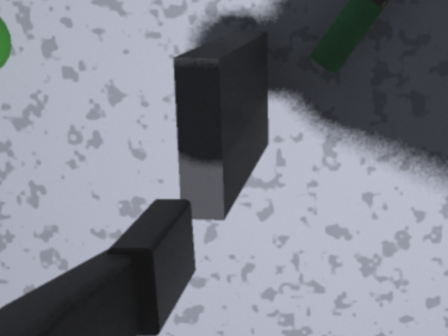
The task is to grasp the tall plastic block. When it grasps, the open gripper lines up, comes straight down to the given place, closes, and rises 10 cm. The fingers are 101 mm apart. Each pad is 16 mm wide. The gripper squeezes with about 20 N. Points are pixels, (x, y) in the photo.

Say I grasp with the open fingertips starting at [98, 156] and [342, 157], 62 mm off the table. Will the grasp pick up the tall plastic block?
Yes.
